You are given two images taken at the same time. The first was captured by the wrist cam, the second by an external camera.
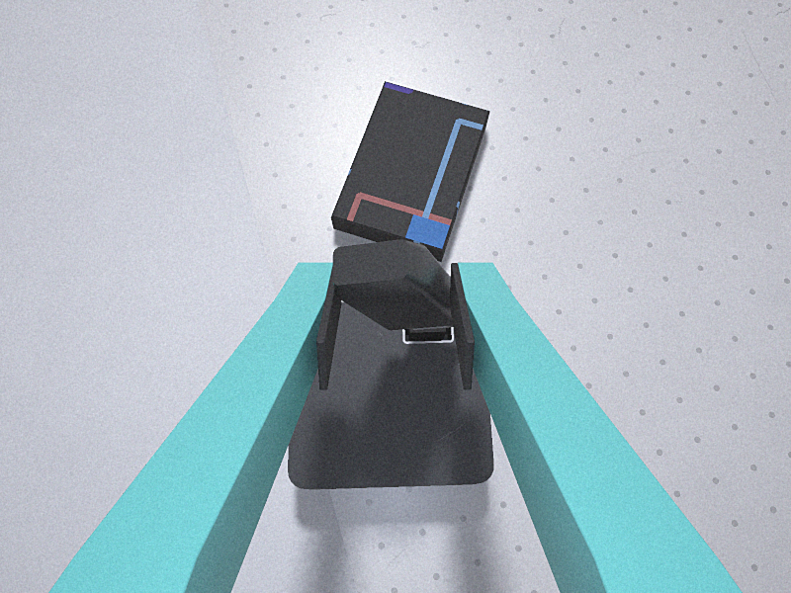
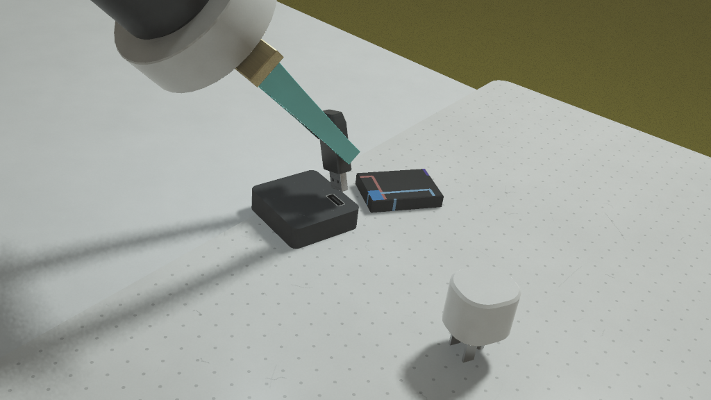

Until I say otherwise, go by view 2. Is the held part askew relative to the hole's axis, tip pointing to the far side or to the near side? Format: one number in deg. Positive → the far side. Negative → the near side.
-14
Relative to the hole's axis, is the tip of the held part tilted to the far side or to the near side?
near side
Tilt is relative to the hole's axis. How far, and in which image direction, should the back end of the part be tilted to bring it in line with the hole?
12° to the right
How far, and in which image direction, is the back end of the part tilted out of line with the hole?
12° to the left
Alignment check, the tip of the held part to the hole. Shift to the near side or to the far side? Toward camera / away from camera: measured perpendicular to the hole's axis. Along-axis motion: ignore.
far side
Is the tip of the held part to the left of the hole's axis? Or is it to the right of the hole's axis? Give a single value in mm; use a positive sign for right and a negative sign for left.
+2
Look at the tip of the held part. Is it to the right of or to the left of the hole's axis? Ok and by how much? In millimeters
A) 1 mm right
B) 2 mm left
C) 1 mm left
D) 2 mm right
D
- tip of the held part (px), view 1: (435, 319)
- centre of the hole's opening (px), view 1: (428, 332)
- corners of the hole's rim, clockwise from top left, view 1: (404, 324), (450, 322), (451, 340), (405, 341)
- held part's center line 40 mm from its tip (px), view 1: (382, 273)
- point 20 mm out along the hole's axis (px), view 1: (432, 311)
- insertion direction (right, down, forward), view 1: [0.00, 0.30, 0.95]
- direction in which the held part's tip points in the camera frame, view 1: [0.32, 0.26, 0.91]
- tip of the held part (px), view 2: (339, 188)
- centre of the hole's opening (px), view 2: (335, 199)
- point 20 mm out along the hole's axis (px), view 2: (338, 171)
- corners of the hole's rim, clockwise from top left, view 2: (326, 196), (332, 194), (344, 203), (338, 206)
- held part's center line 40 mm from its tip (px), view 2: (332, 124)
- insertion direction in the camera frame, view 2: [-0.11, 0.83, 0.54]
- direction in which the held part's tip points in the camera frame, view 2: [0.10, 0.94, 0.32]
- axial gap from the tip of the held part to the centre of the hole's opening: 9 mm
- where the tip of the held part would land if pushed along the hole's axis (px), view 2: (338, 200)
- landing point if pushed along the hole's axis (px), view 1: (433, 328)
